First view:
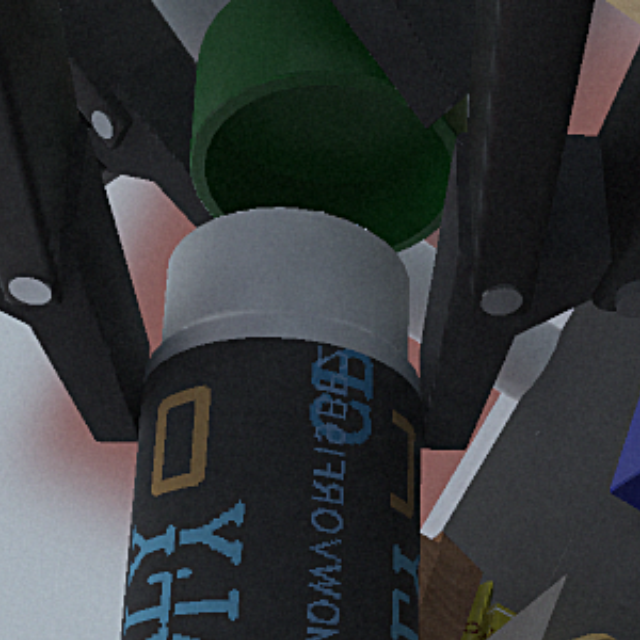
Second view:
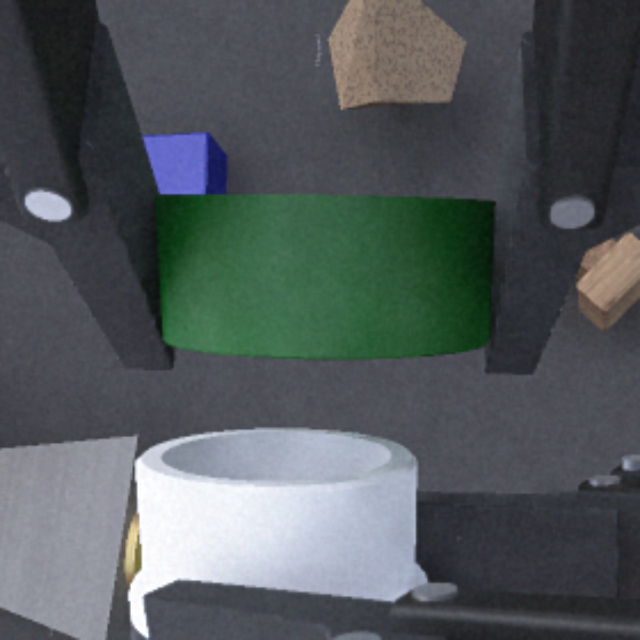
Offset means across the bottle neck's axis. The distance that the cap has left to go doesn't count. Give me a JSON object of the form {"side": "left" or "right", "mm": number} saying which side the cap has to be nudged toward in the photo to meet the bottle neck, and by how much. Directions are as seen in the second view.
{"side": "left", "mm": 7.1}
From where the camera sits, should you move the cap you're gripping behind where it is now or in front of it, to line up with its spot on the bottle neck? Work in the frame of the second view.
In front
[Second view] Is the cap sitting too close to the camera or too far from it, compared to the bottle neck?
Too far
